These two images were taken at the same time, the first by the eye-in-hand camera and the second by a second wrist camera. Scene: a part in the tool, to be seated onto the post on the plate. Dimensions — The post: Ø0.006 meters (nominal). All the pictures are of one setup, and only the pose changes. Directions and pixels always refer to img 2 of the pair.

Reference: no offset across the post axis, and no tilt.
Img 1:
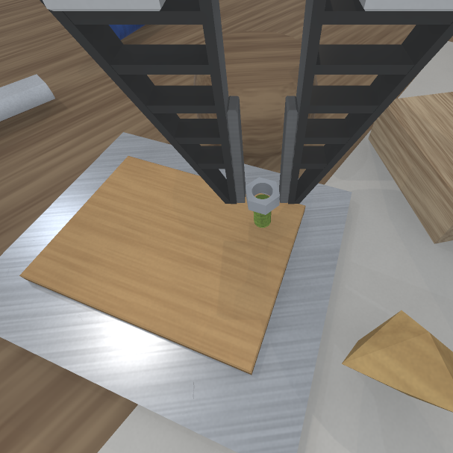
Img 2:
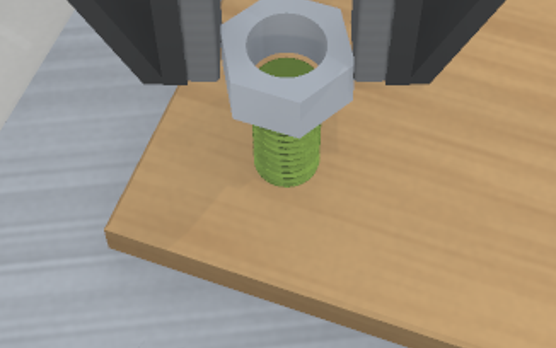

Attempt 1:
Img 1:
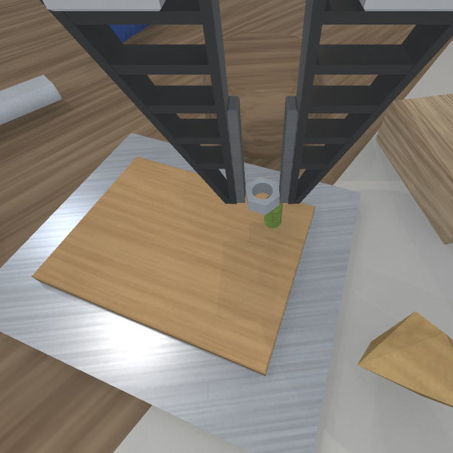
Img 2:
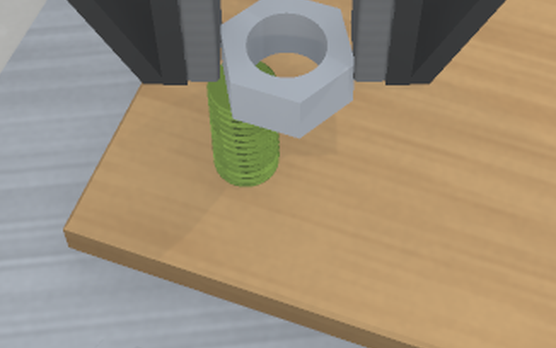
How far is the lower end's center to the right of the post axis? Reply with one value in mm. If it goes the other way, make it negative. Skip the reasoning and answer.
3.6

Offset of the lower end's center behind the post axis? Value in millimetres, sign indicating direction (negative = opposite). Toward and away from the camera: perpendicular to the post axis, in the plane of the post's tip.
-0.3
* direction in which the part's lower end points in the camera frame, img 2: [0.00, 0.62, 0.79]

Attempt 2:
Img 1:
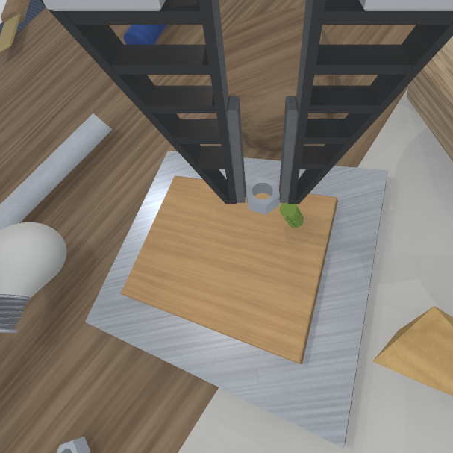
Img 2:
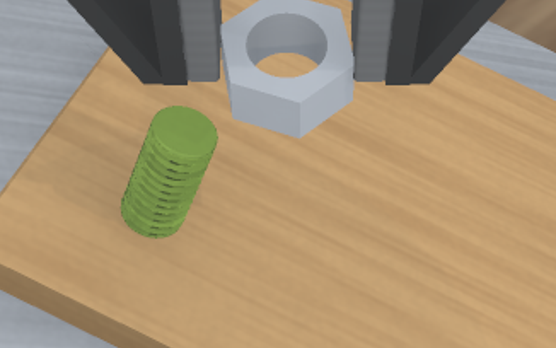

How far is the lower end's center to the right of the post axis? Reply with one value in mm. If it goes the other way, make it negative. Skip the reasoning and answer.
6.1
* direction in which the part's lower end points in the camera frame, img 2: [0.00, 0.62, 0.79]

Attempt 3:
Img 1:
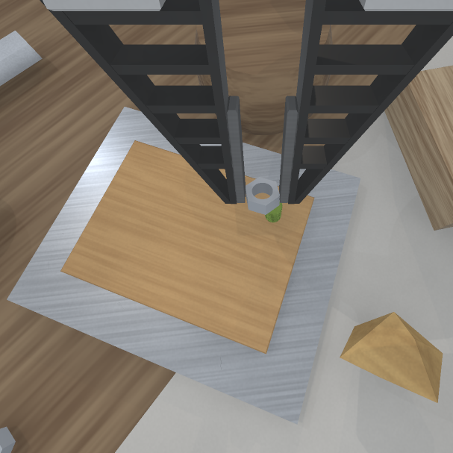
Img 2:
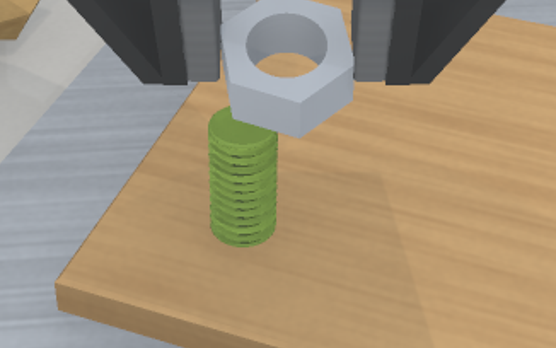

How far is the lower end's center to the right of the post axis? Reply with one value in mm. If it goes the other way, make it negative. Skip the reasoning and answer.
3.5

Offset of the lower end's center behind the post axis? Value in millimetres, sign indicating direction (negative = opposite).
-0.2
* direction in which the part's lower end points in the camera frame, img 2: [0.00, 0.62, 0.79]
